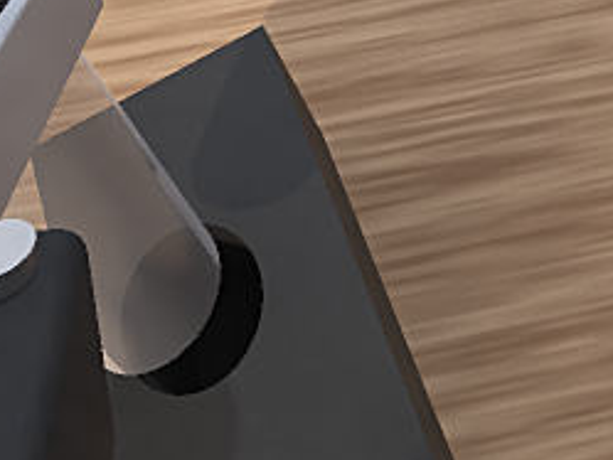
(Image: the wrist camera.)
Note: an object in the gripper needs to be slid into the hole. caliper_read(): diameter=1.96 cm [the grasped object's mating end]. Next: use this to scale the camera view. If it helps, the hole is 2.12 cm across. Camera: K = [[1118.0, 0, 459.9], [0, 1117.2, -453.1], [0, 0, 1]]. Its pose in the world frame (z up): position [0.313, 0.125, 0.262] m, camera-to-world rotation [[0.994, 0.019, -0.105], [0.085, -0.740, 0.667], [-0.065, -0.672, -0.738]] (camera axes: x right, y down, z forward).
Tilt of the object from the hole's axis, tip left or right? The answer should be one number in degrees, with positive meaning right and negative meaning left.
8
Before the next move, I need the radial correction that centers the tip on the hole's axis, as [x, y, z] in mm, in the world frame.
[2.1, 0.6, 0.0]
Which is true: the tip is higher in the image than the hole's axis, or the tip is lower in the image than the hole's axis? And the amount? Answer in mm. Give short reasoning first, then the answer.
Tip at (154, 294), hole at (191, 306)
Gap along the axis ≈ 12.5 mm
Pushed straight in, it lands at (176, 310)
Its miss has a component of 3.6 px down in the image
Scale that way ≈ 8.17 px/mm
Offset = 3.6 / 8.17 = 0.4 mm
Answer: Lower, 0.4 mm
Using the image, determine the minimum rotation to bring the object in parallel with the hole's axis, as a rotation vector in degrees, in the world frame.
[12, 9, 0]
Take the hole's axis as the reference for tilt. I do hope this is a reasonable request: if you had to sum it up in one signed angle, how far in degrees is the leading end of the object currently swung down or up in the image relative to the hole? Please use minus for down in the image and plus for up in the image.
-13°
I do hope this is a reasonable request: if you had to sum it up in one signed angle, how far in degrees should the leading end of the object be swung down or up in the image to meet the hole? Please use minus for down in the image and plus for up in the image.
+13°
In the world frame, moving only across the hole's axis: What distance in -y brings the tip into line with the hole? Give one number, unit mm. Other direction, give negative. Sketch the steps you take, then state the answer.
Move right ≈ 2.2 mm, along [1.00, 0.08, 0.00]
Move down in the image ≈ -0.4 mm, along [0.08, -1.00, 0.00]
y: 2.2 × 0.08 + -0.4 × -1.0 = 0.6 mm
Answer: -0.6
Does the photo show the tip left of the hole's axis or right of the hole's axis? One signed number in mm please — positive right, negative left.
-2.2
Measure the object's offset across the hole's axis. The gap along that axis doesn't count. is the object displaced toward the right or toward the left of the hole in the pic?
toward the left
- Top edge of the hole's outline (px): (202, 224)
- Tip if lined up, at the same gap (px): (170, 291)
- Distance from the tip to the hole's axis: 2.2 mm
